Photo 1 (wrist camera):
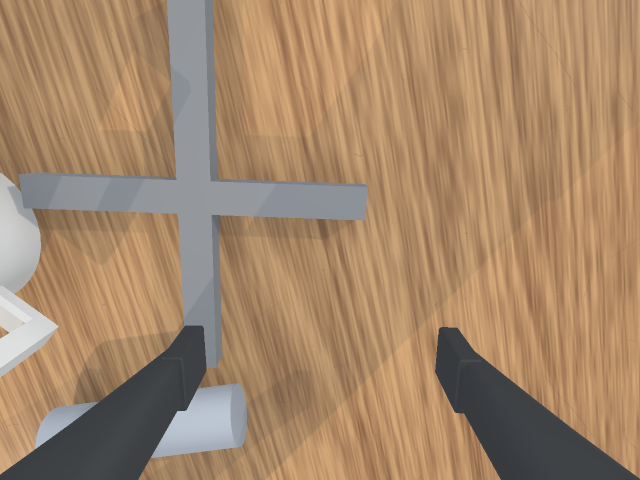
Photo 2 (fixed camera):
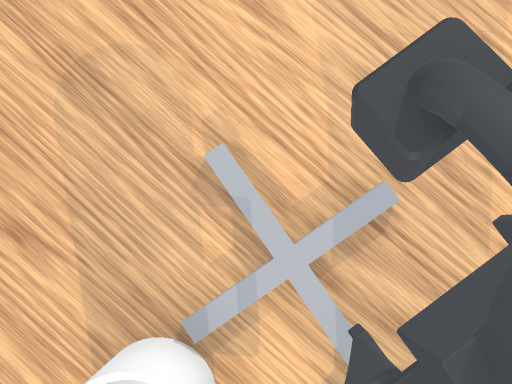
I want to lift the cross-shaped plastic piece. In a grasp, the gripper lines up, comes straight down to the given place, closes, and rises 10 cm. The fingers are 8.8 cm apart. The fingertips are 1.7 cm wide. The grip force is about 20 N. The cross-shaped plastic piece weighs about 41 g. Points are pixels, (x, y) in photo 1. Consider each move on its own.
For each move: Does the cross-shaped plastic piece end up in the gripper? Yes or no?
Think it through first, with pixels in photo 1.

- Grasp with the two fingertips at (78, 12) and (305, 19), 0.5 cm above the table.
Way in: clear.
The fingers overlap it by 0.6 cm from their tips.
Width at the pads: 1.3 cm
Once gripped, the pads press on it head-on.
Weight: about 41 g
Center of mass: (198, 195), 7.0 cm horizontally from the middle of where it's gripped
The pads can hold that.
Answer: Yes

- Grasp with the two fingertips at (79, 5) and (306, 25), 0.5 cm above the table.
Way in: clear.
The fingers overlap it by 0.6 cm from their tips.
Width at the pads: 1.4 cm
Once gripped, the pads press on it head-on.
Weight: about 41 g
Center of mass: (198, 195), 7.0 cm horizontally from the middle of where it's gripped
The pads can hold that.
Answer: Yes

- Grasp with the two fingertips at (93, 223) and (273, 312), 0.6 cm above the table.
Way in: a finger hits the cross-shaped plastic piece at (91, 205).
Answer: No

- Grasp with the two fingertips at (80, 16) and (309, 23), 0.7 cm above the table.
Way in: clear.
The fingers overlap it by 0.4 cm from their tips.
Width at the pads: 1.4 cm
Once gripped, the pads press on it head-on.
Weight: about 41 g
Center of mass: (198, 195), 6.8 cm horizontally from the middle of where it's gripped
The pads can hold that.
Answer: Yes

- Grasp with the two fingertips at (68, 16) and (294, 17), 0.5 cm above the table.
Way in: clear.
The fingers overlap it by 0.7 cm from their tips.
Width at the pads: 1.3 cm
Once gripped, the pads press on it head-on.
Weight: about 41 g
Center of mass: (198, 195), 7.0 cm horizontally from the middle of where it's gripped
The pads can hold that.
Answer: Yes

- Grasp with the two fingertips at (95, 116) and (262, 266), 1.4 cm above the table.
Way in: clear.
Between the pads: nothing. They close 0.2 cm short of it.
Answer: No
